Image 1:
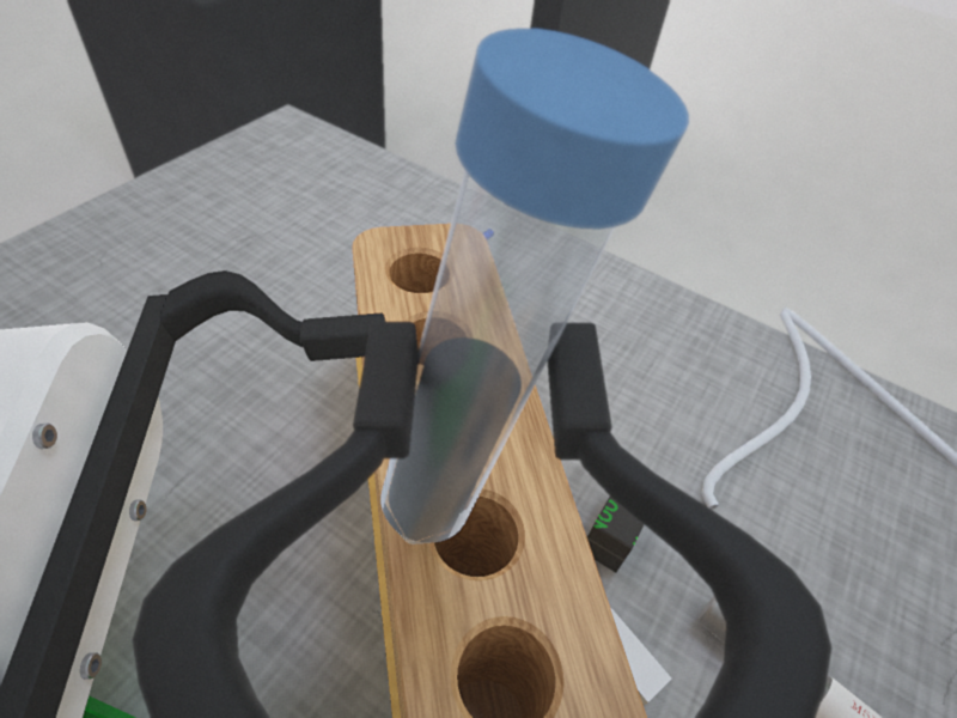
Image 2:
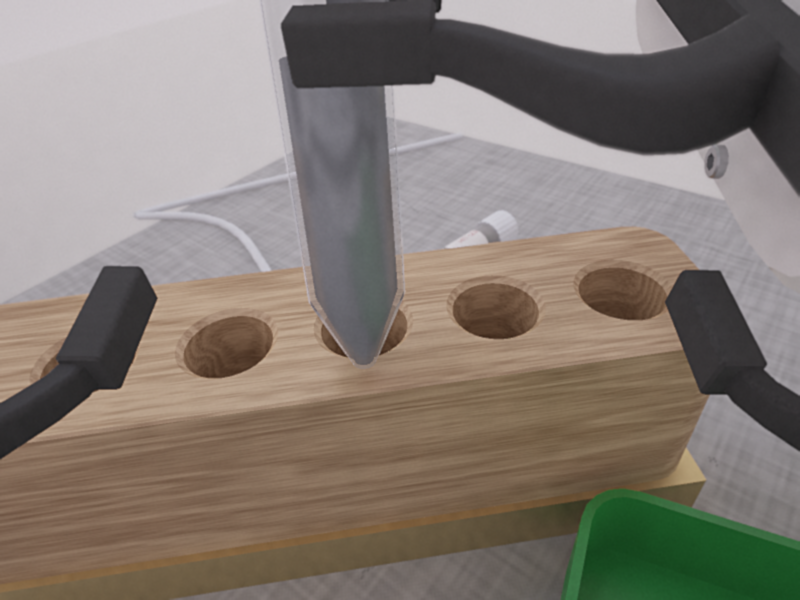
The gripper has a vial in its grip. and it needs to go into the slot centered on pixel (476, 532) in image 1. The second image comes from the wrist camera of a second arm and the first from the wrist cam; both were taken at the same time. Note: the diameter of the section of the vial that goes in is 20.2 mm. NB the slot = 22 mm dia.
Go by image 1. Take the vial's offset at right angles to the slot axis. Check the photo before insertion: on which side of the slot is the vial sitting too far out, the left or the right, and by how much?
The left, 16 mm
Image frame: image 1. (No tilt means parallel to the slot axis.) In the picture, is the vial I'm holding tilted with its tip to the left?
Yes
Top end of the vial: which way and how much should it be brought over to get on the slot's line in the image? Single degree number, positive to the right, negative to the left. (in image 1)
-9°
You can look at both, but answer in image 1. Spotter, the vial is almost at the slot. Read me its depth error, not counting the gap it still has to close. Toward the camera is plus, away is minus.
+4 mm
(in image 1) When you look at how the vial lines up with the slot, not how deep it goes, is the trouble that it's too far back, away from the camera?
No
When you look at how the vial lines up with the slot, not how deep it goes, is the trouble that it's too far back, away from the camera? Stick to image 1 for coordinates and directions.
No
